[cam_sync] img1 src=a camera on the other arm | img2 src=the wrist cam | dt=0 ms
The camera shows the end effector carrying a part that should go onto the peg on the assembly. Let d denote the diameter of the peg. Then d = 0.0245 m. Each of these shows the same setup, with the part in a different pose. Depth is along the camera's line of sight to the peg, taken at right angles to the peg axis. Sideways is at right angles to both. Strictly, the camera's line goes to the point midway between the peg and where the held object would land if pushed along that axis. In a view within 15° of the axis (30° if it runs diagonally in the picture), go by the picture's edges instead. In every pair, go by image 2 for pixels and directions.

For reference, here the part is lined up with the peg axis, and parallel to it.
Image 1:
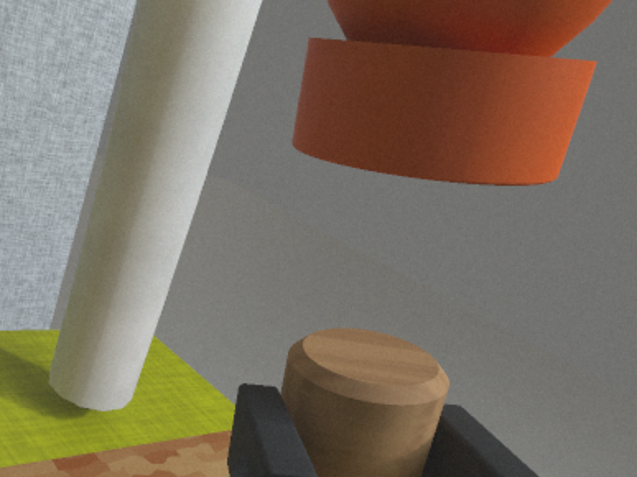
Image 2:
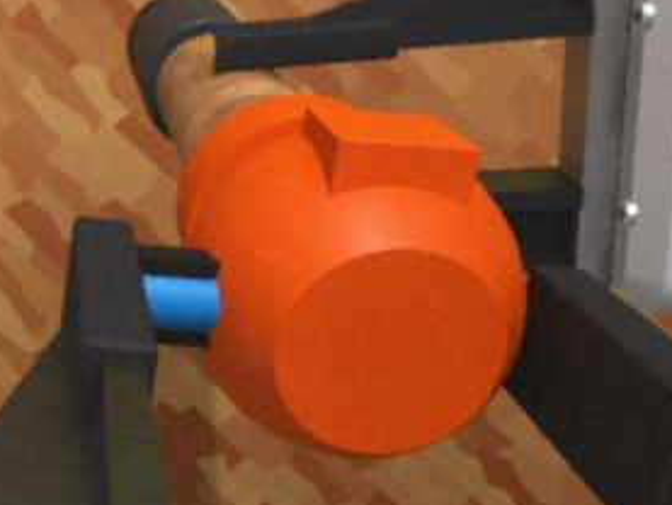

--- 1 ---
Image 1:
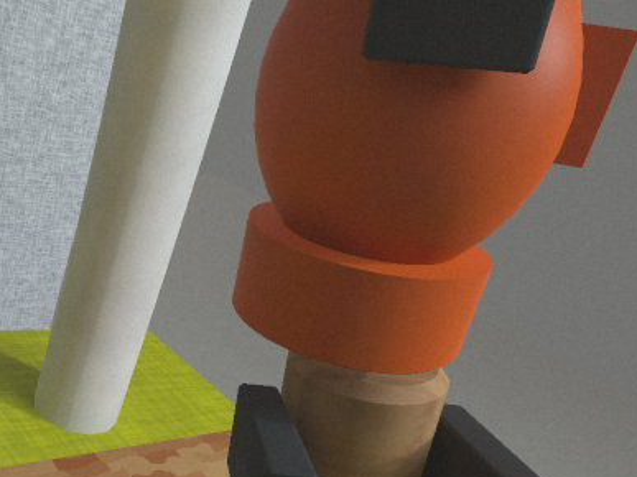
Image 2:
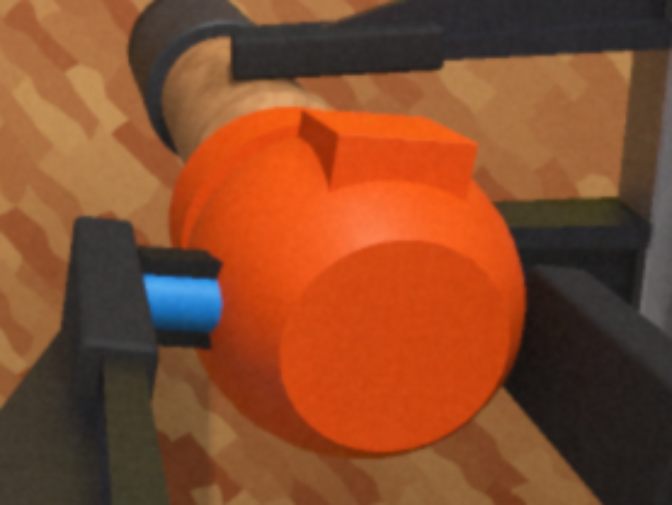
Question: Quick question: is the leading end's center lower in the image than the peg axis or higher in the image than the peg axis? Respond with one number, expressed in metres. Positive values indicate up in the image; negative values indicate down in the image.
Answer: -0.0053
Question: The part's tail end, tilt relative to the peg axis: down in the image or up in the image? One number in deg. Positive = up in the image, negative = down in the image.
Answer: 3
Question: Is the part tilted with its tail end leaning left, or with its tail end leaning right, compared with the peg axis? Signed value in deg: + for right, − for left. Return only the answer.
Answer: 2
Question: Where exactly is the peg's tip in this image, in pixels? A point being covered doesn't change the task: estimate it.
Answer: (274, 173)
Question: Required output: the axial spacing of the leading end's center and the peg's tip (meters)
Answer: 0.0054 m

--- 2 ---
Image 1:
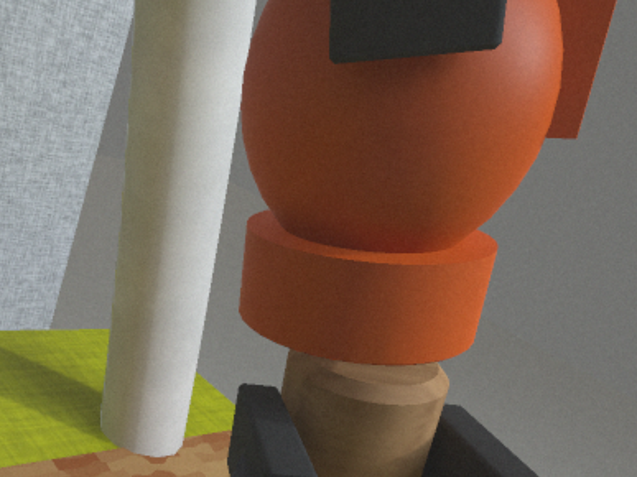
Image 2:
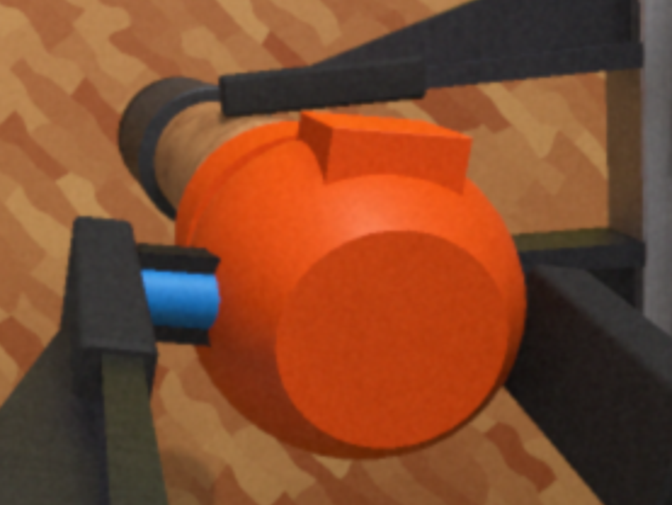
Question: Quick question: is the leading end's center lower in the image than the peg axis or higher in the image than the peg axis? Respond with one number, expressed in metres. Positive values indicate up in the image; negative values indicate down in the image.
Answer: -0.0041
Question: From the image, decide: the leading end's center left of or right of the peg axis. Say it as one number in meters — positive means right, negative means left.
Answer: 0.0013
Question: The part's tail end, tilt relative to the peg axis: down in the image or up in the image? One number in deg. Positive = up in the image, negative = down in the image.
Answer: -3
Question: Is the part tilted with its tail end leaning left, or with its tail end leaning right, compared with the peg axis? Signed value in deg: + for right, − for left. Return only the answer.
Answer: -1
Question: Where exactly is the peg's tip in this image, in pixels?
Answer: (270, 200)
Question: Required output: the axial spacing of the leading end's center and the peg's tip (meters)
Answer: 0.0059 m

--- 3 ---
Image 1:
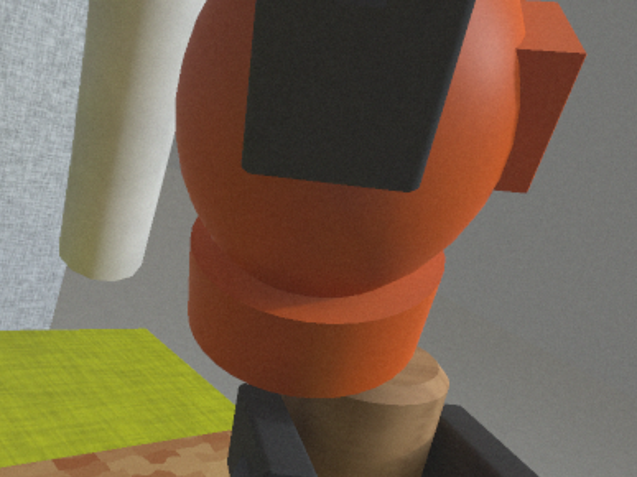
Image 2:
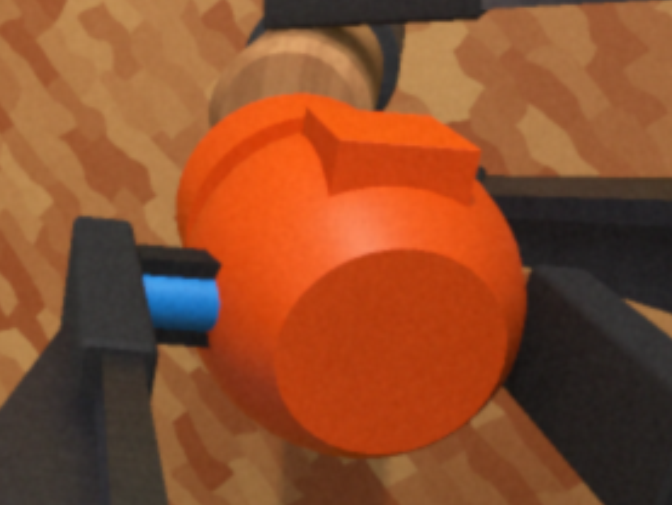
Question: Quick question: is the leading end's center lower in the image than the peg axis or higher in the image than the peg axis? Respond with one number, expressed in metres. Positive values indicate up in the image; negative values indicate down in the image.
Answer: -0.0117
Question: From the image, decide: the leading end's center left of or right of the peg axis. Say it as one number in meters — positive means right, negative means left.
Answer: 0.0019
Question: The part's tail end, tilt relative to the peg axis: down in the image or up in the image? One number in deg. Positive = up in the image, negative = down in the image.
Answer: -2
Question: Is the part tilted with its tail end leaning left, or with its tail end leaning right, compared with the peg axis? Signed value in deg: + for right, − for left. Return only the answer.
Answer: 19
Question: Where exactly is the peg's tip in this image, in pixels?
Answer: (286, 119)
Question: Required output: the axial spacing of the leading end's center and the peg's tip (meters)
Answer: 0.0056 m

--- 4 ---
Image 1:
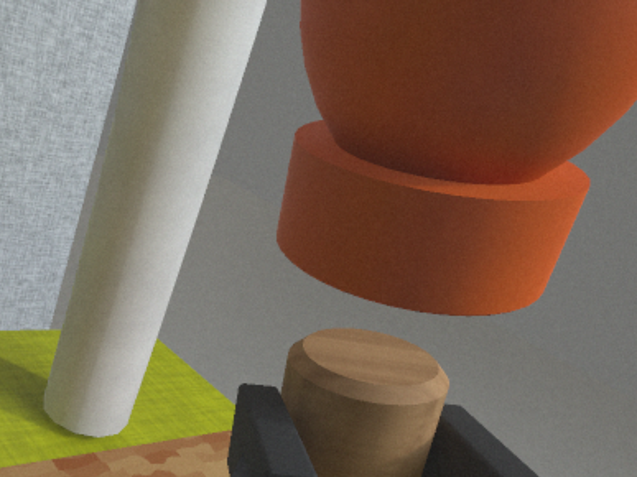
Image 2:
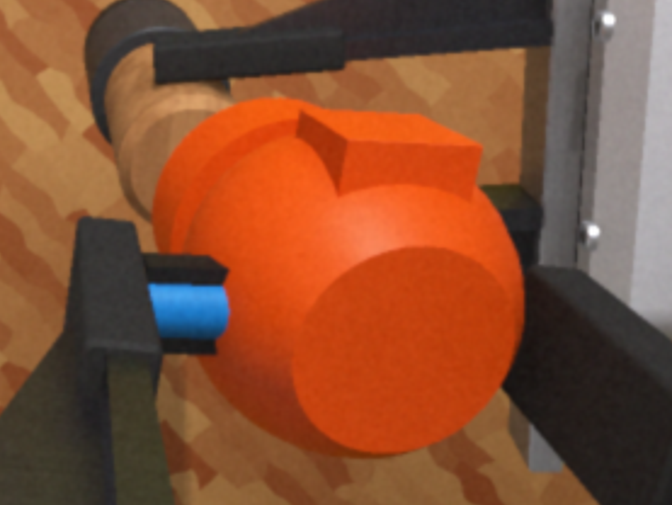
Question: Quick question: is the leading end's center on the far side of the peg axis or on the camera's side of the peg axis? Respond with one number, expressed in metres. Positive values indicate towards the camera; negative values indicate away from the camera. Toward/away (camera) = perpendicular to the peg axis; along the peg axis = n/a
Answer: -0.0046
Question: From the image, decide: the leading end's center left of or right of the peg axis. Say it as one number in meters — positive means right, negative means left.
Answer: 0.0070
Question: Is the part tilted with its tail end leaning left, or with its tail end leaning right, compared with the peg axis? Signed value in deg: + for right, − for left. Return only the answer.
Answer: 6
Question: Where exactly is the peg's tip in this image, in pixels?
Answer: (191, 168)
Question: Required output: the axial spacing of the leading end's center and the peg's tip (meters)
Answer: 0.0183 m

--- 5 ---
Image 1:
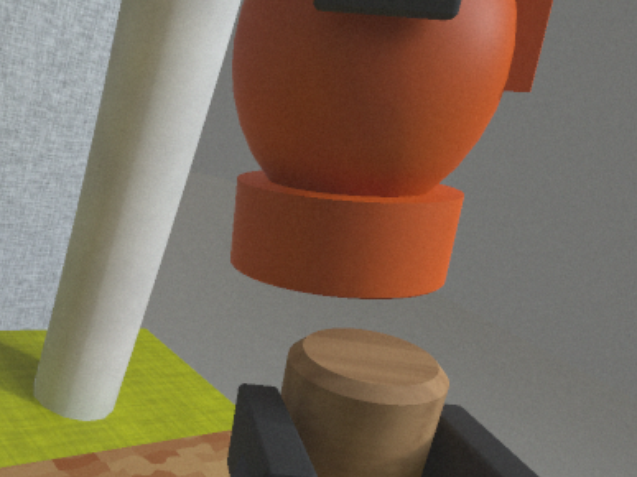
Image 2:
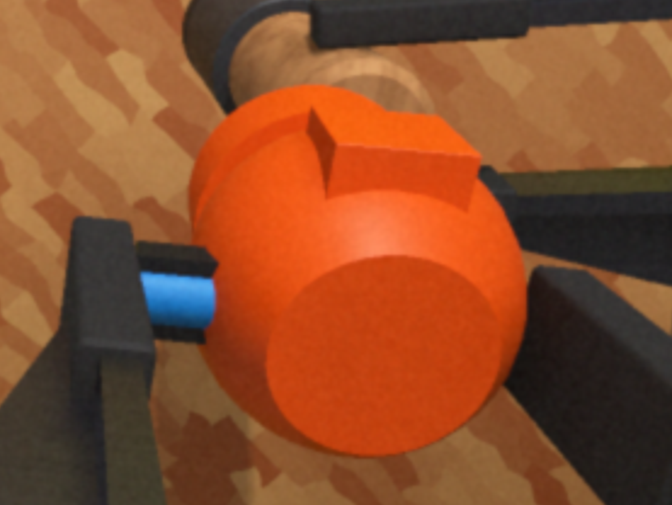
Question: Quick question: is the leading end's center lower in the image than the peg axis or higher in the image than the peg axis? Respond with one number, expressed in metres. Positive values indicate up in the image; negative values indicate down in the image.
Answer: -0.0061
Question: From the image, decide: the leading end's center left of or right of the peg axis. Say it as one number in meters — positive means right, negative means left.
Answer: -0.0108
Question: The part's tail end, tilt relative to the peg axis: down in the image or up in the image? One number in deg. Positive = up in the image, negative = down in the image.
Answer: -2
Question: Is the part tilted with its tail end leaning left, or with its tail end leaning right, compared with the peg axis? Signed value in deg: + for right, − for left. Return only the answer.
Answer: -3
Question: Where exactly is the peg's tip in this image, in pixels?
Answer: (361, 139)
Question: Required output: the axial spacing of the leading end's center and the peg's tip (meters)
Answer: 0.0098 m
